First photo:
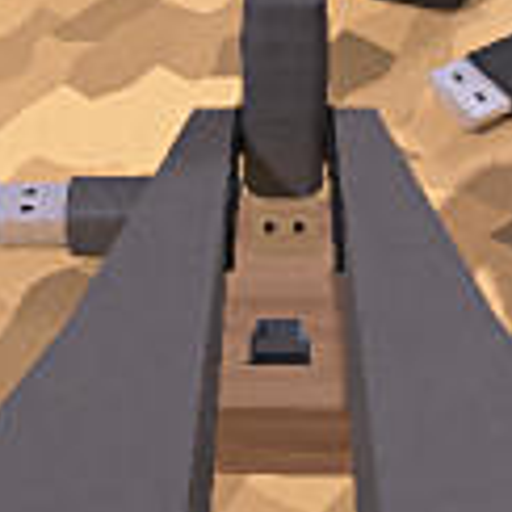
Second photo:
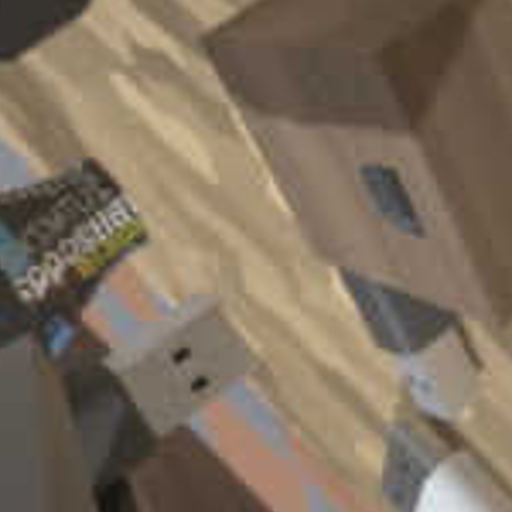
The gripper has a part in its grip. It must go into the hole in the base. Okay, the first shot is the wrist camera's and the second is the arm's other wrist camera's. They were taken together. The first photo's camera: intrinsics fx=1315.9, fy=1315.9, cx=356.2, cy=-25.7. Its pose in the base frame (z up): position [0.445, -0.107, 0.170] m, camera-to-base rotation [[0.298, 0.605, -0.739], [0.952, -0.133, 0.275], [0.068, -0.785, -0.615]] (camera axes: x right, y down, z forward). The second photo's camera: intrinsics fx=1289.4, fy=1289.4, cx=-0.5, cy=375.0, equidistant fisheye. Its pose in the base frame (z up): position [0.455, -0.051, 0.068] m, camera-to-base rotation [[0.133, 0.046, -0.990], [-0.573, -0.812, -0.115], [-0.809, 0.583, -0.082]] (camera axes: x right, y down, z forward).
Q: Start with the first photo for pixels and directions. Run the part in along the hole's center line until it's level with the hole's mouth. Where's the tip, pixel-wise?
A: (278, 341)

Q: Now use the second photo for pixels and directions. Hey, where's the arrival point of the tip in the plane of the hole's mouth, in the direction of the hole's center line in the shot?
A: (390, 199)

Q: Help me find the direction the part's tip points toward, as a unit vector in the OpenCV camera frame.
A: [0.81, -0.58, -0.01]

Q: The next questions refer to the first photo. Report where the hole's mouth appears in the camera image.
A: (279, 341)

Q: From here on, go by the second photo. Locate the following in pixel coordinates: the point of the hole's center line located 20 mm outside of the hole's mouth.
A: (237, 312)

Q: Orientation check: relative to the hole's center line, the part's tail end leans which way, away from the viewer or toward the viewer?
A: Away

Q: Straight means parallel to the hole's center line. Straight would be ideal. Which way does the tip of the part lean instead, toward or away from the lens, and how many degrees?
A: Toward the lens, 5°

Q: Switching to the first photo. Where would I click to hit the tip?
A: (284, 239)

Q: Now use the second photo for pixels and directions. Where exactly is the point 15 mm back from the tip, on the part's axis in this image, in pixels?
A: (98, 414)

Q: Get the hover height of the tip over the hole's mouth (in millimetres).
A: 21.6 mm

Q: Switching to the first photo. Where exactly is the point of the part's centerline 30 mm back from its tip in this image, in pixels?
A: (284, 53)

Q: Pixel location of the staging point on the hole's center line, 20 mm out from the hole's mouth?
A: (284, 247)

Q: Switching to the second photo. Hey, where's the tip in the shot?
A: (224, 323)

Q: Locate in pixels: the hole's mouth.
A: (390, 198)
